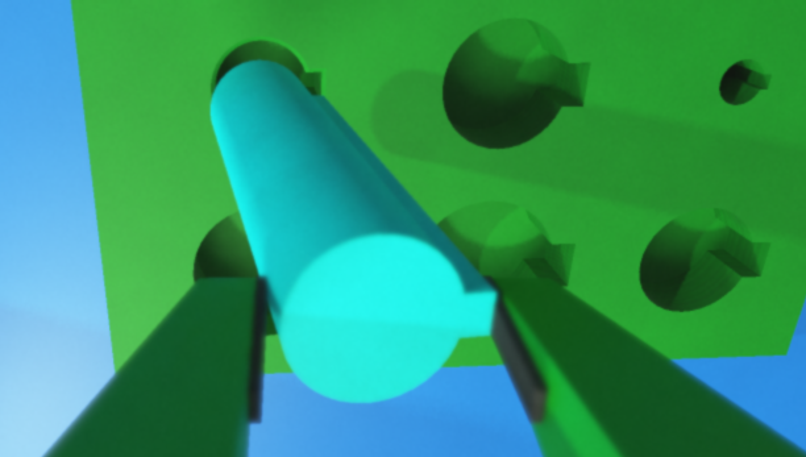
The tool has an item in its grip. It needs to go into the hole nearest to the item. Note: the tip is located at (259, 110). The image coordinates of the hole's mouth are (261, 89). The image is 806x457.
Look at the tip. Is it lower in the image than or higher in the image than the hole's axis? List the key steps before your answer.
Tip at (259, 110), hole at (261, 89)
Gap along the axis ≈ 30.9 mm
Pushed straight in, it lands at (255, 79)
Its miss has a component of 10.2 px up in the image
Scale that way ≈ 4.13 px/mm
Offset = 10.2 / 4.13 = 2.5 mm
=> higher

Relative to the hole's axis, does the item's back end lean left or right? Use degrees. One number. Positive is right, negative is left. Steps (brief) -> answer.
Tip at (259, 110)
50 mm back along its center line: (300, 187)
If it were straight, that would be at (270, 188)
The difference has a component of 30.1 px right
At about 6.29 px/mm, that's 30.1 / 6.29 = 4.8 mm
Its back end leans asin(4.8 / 50) = 6° that way, so its tip points left
=> 6

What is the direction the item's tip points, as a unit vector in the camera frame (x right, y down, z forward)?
[-0.16, -0.47, 0.87]

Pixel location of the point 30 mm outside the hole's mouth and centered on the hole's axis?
(267, 121)

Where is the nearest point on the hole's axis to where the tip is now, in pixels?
(267, 122)
